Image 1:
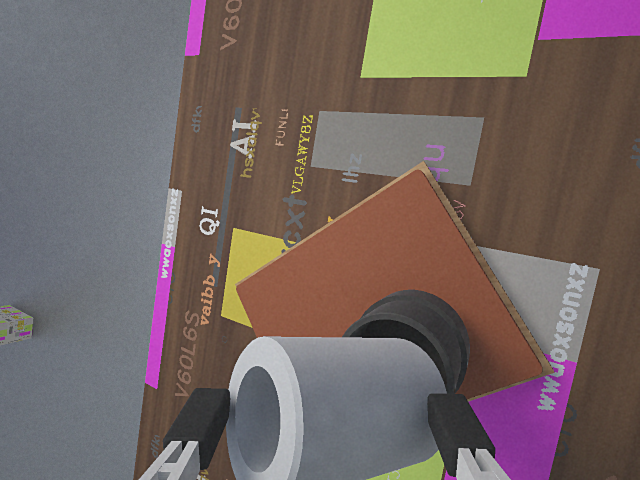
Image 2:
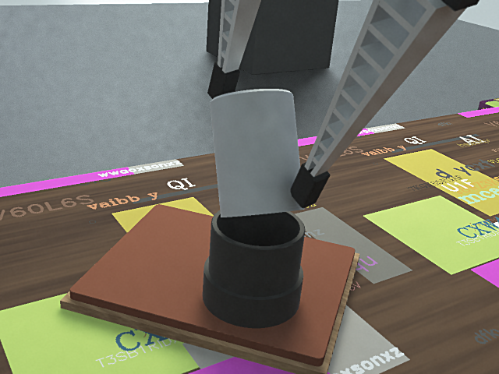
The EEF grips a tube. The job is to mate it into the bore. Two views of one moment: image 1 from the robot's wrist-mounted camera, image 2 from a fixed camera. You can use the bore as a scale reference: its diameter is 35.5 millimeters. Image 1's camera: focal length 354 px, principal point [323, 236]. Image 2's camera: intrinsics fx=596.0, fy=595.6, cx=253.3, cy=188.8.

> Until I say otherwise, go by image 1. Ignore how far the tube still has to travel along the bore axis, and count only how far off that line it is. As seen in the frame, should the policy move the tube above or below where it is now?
Above
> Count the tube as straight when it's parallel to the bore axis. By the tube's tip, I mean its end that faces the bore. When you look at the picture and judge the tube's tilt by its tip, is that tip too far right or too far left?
The tip is too far right.
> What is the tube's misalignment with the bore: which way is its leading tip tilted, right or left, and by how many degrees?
Right, 27 degrees
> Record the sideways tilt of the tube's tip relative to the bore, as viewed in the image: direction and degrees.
Right, 27°
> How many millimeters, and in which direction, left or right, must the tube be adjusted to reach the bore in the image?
5 mm, left
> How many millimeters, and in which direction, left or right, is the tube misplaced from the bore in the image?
5 mm, right
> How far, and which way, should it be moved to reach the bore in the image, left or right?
5 mm left
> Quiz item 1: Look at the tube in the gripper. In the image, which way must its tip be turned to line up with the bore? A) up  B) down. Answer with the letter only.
A
